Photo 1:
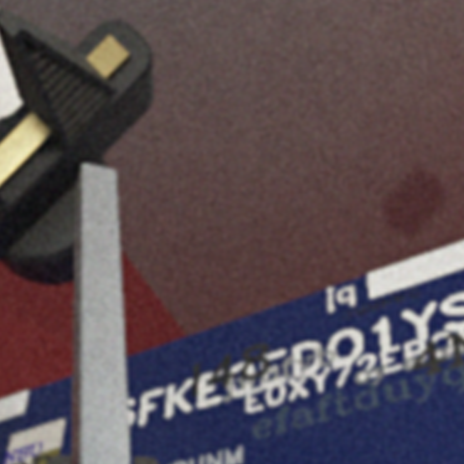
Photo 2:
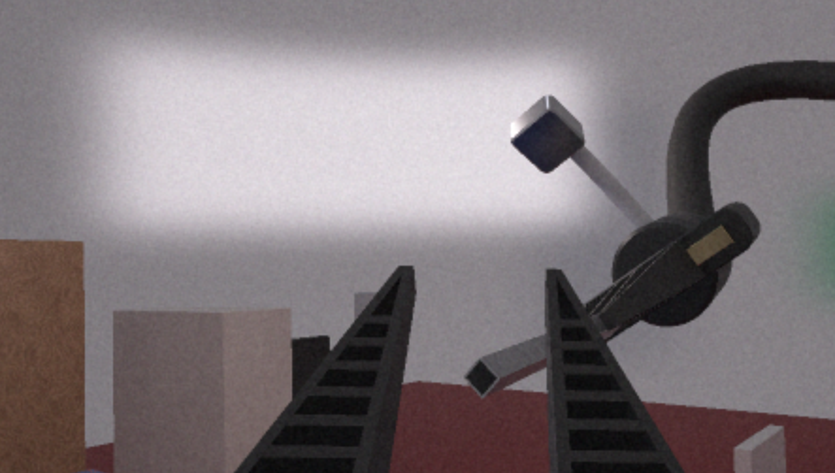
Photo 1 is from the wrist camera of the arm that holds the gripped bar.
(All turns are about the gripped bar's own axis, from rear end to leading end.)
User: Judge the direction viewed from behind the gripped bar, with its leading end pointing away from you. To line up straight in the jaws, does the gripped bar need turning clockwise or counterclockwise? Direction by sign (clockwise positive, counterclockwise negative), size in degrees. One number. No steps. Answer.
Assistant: -13
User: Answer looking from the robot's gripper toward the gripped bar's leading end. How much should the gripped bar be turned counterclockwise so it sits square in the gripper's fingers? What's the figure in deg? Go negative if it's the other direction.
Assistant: 13
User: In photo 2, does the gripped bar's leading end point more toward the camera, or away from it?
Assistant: toward
